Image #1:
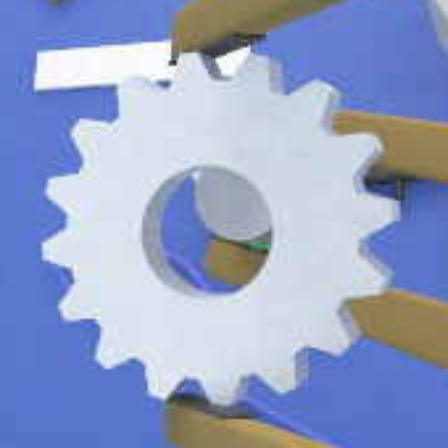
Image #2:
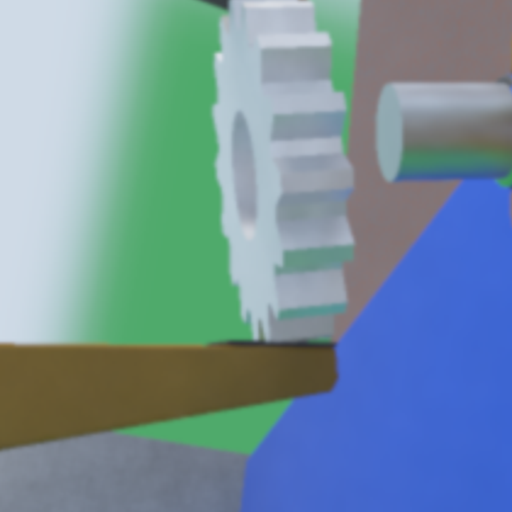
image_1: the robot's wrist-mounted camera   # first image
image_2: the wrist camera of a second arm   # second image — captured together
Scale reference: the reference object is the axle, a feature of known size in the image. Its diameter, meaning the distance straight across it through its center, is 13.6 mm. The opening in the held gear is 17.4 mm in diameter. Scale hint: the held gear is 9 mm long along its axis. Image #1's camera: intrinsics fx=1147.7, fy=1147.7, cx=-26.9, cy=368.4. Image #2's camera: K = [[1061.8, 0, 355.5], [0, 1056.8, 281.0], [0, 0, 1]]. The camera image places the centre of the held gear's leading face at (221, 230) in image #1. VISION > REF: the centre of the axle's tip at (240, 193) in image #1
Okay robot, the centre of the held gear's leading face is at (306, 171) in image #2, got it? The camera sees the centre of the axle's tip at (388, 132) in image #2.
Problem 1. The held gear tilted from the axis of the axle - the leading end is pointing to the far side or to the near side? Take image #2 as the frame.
far side

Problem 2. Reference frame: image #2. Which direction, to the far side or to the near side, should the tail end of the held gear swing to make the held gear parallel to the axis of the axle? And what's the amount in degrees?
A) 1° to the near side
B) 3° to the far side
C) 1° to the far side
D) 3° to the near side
B

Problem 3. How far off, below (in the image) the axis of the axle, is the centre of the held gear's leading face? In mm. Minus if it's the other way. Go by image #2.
+5

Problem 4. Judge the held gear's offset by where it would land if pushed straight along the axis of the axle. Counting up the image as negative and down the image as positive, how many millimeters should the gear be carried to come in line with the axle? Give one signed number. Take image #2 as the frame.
-5 mm

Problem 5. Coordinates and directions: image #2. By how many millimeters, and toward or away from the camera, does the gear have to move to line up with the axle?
2 mm away from the camera.

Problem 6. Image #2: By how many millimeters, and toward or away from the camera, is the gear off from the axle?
2 mm toward the camera.

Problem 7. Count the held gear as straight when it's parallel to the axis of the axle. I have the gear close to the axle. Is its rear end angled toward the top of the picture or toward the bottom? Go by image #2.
Bottom
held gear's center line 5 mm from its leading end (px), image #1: (212, 231)
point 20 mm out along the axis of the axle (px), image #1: (199, 187)
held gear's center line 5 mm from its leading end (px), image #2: (269, 173)
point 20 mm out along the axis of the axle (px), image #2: (246, 134)
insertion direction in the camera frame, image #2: [0.97, -0.05, 0.23]
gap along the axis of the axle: 12 mm
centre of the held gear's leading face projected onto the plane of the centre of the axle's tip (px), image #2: (393, 169)
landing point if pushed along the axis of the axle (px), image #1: (245, 231)

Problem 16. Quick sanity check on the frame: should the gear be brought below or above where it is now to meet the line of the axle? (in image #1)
Above

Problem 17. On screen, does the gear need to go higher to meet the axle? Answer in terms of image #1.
Yes

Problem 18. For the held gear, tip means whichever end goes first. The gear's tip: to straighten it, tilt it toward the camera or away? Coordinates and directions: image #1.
Toward, by 2°.

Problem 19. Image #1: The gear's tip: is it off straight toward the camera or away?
Away, by 2°.
